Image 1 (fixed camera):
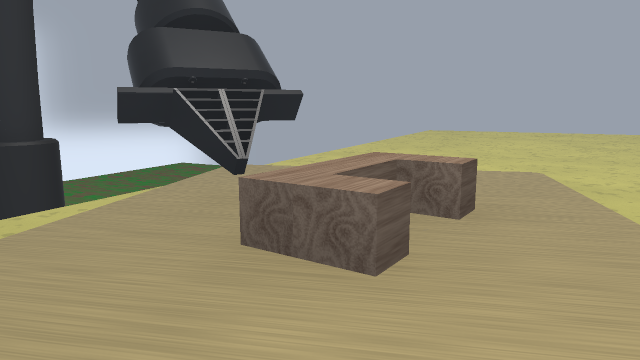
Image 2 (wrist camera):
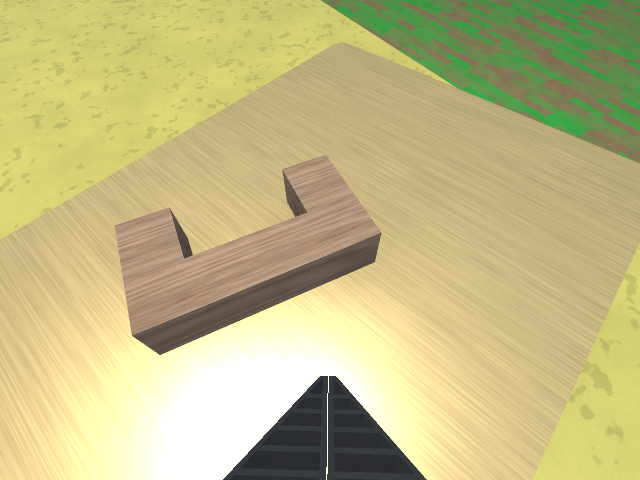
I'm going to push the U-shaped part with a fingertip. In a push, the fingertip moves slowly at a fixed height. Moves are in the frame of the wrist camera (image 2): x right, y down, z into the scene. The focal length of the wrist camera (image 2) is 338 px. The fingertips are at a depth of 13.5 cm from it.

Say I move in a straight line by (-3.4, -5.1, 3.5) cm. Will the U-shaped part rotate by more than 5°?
No

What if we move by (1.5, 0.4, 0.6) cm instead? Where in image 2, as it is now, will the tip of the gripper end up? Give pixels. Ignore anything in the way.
(363, 391)

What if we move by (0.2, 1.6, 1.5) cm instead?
(332, 410)

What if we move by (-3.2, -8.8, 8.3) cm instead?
(275, 196)

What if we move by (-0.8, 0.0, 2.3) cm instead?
(308, 367)
